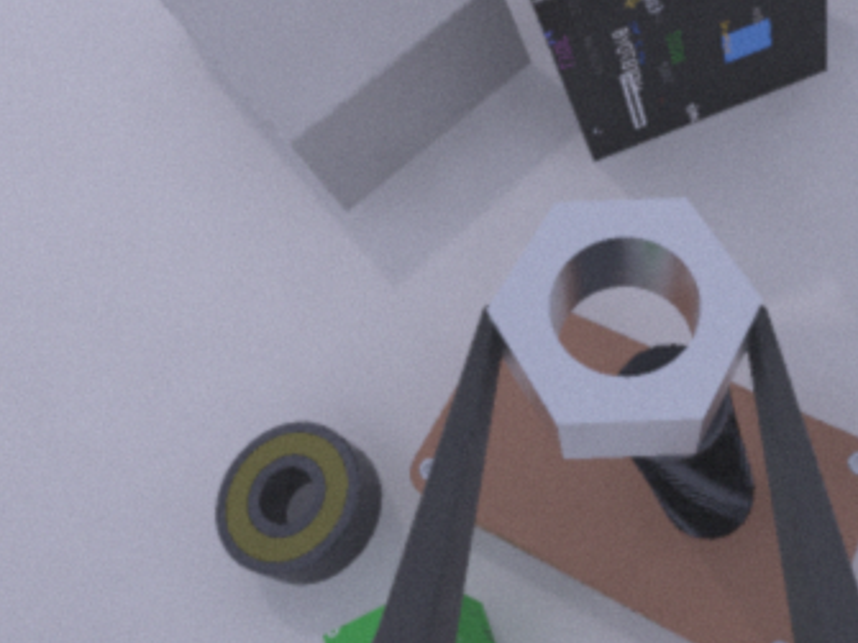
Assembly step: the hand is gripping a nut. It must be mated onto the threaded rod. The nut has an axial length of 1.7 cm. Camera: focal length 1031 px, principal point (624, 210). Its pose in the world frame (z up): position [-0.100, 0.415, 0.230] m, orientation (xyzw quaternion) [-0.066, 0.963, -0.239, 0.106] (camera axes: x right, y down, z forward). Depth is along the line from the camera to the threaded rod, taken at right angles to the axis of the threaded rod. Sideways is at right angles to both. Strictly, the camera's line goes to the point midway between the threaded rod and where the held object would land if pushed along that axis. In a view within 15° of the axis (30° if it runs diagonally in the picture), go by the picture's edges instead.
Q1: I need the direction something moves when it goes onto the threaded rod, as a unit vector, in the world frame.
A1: [0.00, 0.00, -1.00]
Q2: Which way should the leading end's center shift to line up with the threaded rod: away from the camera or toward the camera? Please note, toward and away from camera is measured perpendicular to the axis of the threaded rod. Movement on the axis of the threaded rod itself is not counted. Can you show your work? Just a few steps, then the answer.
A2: Leading end at (625, 349), threaded rod at (668, 399)
Gap along the axis ≈ 13.8 mm
Pushed straight on, it lands at (639, 380)
Its miss has a component of 29.2 px away from the camera
Scale that way ≈ 5.98 px/mm
Offset = 29.2 / 5.98 = 4.9 mm
Answer: toward
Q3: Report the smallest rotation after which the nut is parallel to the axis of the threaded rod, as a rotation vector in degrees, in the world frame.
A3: [-1, 10, 0]
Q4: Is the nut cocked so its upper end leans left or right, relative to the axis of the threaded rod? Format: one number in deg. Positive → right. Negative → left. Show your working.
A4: Leading end at (625, 349)
10 mm back along its center line: (625, 324)
If it were straight, that would be at (612, 324)
The difference has a component of 11.2 px right
At about 7.15 px/mm, that's 11.2 / 7.15 = 1.6 mm
Its upper end leans asin(1.6 / 10) = 9° that way, so its leading end points left
Answer: 9
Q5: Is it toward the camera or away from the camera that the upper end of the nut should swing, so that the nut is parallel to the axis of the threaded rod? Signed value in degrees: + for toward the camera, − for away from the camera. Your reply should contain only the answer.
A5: -4
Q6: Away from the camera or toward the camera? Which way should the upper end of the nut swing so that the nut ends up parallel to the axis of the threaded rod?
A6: away
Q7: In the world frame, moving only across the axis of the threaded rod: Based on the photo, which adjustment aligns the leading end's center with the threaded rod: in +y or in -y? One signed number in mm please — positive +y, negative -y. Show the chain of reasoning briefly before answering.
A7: Move right ≈ 2.9 mm, along [-0.84, -0.55, 0.00]
Move away from the camera ≈ -4.9 mm, along [0.55, -0.84, 0.00]
y: 2.9 × -0.55 + -4.9 × -0.84 = 2.5 mm
Answer: 2.5
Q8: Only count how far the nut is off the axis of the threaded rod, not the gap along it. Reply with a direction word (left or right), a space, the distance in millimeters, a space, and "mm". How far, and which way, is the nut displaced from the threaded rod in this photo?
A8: left 2.9 mm
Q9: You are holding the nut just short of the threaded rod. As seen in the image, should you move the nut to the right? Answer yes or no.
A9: Yes
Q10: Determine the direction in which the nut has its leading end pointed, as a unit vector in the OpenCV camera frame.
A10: [0.00, 0.48, 0.88]
